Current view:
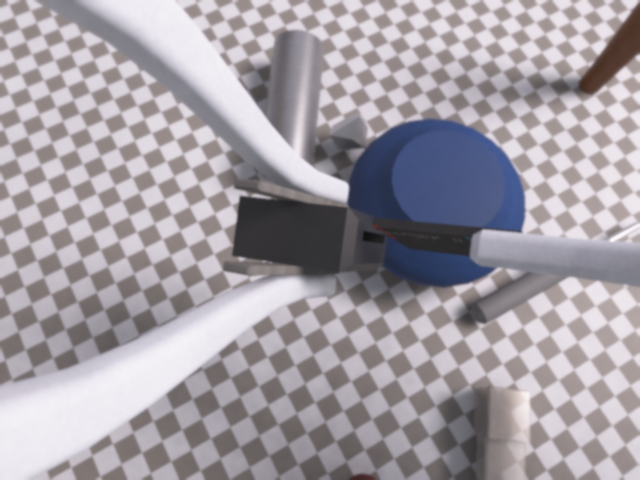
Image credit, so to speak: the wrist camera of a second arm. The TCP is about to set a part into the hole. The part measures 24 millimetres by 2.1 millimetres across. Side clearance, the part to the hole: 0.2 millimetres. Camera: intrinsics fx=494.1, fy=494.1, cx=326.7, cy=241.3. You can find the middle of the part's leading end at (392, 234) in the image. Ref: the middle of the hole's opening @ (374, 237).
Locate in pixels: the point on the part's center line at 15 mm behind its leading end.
(452, 241)

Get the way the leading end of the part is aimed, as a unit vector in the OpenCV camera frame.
[-0.85, -0.11, 0.52]

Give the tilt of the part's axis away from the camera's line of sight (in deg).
66°

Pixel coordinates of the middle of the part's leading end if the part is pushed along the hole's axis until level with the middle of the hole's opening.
(370, 231)

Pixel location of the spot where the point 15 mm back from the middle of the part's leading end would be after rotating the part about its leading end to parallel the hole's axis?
(455, 242)

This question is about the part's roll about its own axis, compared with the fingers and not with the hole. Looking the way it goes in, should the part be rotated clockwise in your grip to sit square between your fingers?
No

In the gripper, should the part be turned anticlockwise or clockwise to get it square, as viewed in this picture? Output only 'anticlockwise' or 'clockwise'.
anticlockwise

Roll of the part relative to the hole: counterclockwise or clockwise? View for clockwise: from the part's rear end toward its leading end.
clockwise

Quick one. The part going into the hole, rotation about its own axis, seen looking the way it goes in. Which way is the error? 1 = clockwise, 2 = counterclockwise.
1

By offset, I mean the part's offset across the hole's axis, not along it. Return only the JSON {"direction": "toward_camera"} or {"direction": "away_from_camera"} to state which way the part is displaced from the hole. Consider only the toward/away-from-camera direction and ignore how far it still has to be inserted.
{"direction": "toward_camera"}

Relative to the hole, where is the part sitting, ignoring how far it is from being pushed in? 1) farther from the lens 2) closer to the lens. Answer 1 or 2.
2

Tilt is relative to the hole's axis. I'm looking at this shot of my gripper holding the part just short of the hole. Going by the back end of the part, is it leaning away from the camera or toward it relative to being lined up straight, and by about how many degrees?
Toward the camera, 12°
